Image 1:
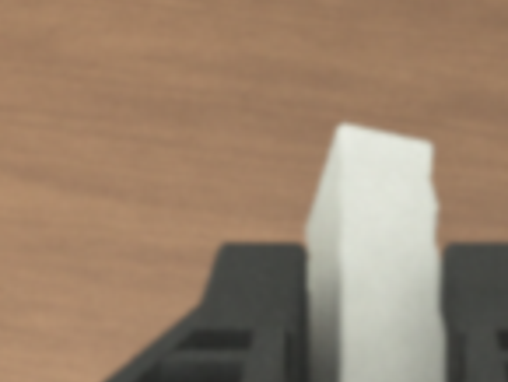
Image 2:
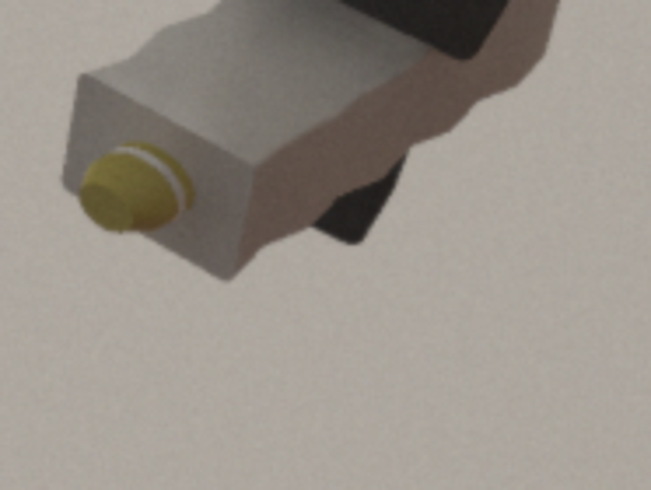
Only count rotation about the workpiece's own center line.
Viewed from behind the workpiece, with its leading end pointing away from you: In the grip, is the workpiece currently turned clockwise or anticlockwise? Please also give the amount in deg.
Clockwise, 15.6 degrees
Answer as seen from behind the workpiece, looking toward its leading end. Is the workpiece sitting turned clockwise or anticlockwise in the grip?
Clockwise
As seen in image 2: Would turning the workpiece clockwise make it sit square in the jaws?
Yes
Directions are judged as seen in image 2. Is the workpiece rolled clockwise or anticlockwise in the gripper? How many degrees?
Anticlockwise, 15.6 degrees
